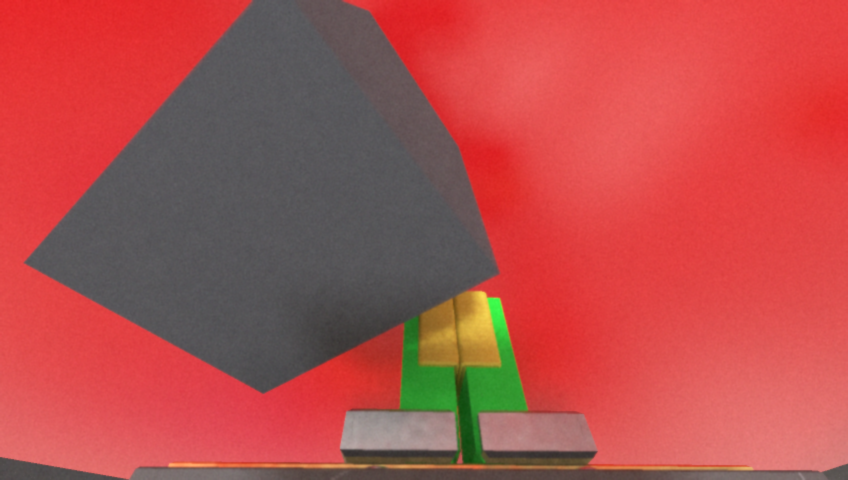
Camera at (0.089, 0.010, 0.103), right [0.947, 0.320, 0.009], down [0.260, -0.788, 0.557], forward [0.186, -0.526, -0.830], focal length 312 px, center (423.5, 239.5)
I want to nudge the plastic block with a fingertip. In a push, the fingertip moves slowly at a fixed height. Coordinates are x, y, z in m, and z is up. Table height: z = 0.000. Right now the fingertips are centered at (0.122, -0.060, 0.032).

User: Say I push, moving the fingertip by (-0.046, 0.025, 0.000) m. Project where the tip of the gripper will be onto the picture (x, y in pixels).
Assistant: (319, 212)

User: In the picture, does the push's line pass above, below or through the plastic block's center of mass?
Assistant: Below it

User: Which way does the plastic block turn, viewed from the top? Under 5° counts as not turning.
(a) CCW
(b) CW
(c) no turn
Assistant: b

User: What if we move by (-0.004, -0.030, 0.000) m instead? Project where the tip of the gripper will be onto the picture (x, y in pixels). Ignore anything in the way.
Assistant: (411, 364)

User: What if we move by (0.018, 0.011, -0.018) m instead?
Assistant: (503, 267)
